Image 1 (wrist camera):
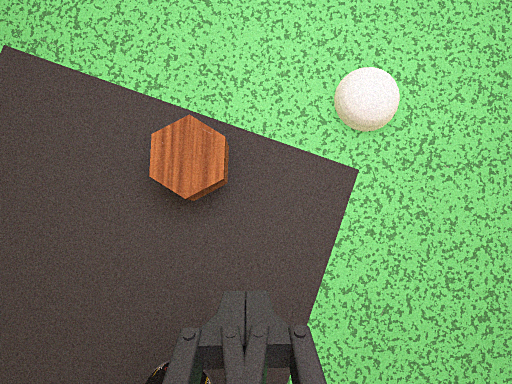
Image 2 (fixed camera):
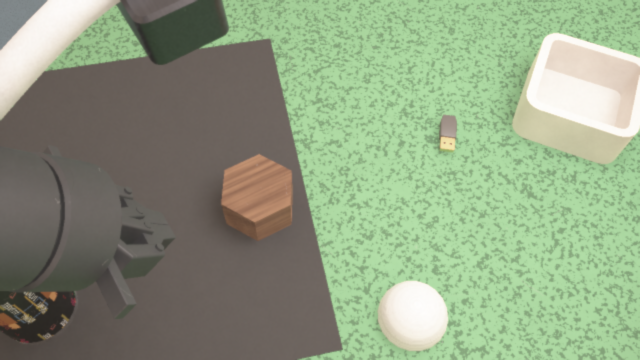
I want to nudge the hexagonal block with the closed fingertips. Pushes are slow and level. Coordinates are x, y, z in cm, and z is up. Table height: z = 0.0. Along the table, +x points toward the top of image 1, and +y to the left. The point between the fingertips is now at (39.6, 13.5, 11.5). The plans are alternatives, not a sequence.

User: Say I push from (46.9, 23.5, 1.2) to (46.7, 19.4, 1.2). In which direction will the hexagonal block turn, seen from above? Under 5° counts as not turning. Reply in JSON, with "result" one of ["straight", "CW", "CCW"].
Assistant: {"result": "CCW"}

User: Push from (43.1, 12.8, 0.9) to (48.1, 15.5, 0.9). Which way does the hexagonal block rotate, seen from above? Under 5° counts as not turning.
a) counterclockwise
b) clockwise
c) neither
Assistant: a
